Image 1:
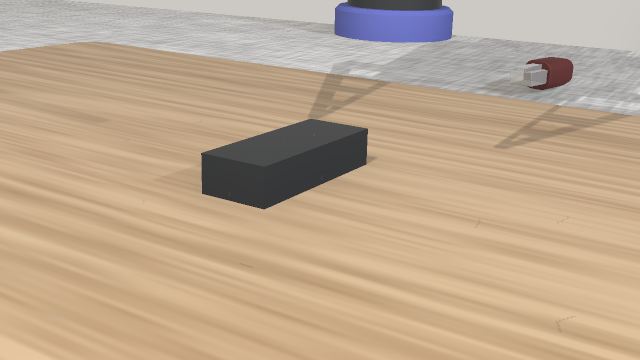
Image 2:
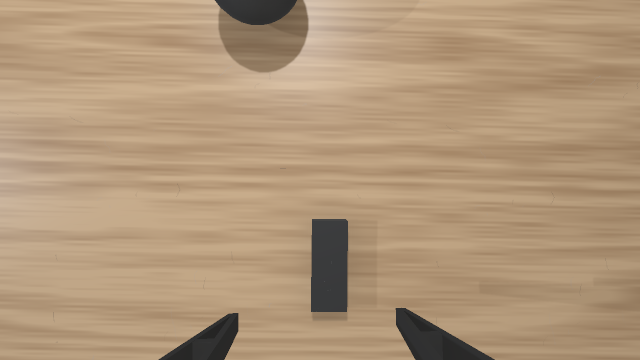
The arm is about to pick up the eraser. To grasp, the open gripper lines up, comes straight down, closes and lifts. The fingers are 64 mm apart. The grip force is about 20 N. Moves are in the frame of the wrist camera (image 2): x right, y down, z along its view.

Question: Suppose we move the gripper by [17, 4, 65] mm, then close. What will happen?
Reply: The fingers miss it, and close on air.

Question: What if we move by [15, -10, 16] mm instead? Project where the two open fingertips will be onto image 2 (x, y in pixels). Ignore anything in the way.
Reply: [279, 284] and [420, 279]

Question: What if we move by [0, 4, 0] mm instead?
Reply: [238, 332] and [395, 327]

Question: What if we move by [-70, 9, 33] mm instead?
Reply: [114, 311] and [242, 307]
